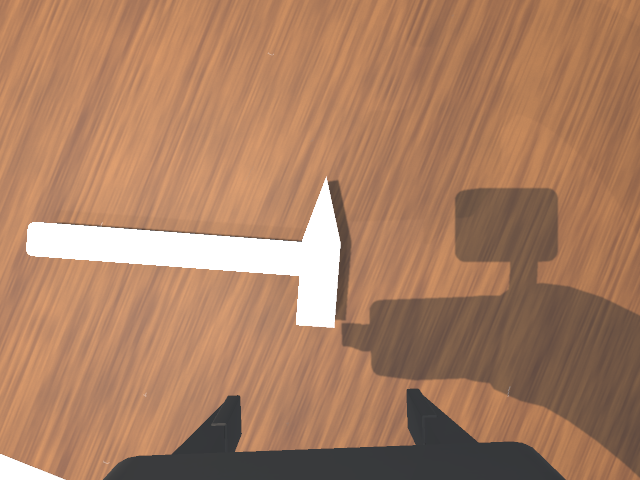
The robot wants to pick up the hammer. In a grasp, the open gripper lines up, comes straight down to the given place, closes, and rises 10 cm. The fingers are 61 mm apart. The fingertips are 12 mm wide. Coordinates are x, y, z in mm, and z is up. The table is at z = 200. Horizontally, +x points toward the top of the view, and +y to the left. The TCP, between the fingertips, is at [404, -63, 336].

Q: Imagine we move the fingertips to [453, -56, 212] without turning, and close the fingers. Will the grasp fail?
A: Yes.

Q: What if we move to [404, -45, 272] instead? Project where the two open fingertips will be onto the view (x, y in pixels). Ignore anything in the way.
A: [231, 360] and [346, 356]

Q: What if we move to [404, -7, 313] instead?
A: [122, 390] and [264, 385]
